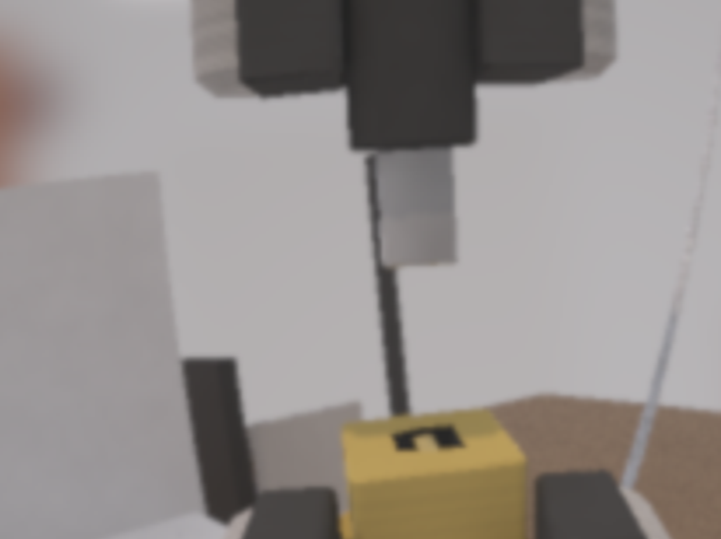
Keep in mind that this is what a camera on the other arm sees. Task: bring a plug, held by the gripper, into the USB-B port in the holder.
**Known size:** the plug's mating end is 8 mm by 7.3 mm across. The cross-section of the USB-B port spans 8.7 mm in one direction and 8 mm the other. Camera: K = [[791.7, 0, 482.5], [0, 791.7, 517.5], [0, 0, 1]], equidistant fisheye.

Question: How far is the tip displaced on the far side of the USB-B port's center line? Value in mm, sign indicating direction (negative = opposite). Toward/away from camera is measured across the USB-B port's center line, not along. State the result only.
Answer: -5.3

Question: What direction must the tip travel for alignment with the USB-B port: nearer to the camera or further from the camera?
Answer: Further

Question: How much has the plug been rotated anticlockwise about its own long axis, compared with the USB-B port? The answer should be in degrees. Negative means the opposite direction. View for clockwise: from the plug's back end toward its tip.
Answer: -4
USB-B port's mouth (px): (426, 438)
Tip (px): (418, 261)
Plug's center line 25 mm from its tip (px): (407, 26)
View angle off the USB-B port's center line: 70 deg
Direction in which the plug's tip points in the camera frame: [0.03, 0.90, 0.43]
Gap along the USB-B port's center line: 21.7 mm
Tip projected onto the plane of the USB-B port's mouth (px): (429, 454)
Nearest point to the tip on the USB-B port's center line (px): (415, 256)
